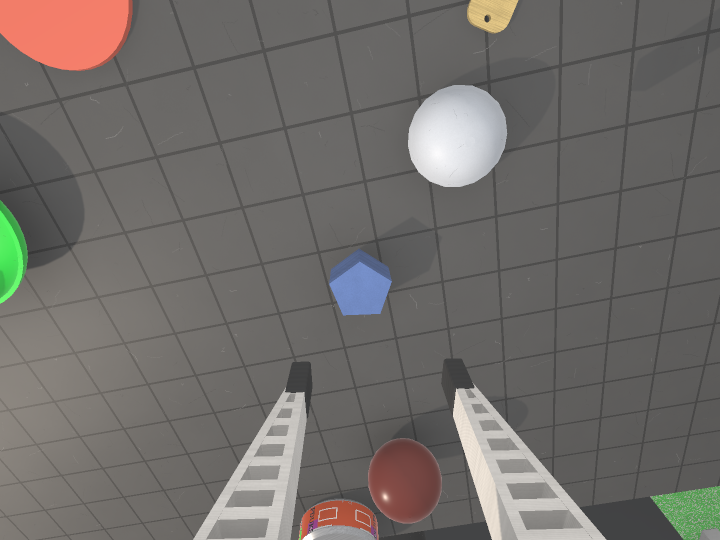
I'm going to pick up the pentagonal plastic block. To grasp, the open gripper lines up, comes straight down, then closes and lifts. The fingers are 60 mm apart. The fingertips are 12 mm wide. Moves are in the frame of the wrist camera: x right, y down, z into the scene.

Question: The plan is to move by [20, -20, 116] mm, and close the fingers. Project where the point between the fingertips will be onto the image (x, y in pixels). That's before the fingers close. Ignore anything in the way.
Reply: [395, 305]

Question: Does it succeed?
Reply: No

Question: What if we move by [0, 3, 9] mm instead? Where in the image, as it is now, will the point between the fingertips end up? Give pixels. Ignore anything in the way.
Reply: [376, 374]

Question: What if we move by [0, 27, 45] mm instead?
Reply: [373, 397]

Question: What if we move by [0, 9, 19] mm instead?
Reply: [374, 381]
